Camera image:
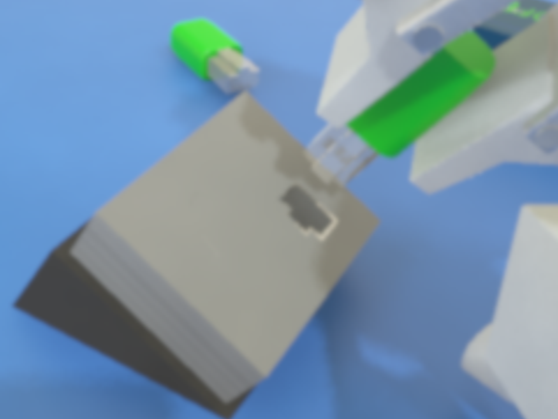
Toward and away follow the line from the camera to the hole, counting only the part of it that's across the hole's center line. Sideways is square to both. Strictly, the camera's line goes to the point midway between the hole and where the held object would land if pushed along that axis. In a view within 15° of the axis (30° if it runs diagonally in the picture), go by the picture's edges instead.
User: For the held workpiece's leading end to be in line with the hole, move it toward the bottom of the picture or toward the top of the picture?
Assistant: down

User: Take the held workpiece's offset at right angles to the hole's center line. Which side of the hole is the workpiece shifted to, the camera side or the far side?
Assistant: The far side, 9 mm.

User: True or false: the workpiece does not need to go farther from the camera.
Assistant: True

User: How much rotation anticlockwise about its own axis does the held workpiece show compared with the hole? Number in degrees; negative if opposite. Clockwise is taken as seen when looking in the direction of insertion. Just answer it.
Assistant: 6
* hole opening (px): [308, 210]
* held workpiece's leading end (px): [327, 163]
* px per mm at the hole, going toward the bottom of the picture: 4.4
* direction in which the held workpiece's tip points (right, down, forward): [-0.43, 0.43, 0.80]
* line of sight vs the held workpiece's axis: 52°
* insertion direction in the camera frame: [-0.42, 0.45, 0.79]
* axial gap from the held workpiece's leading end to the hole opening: 6 mm
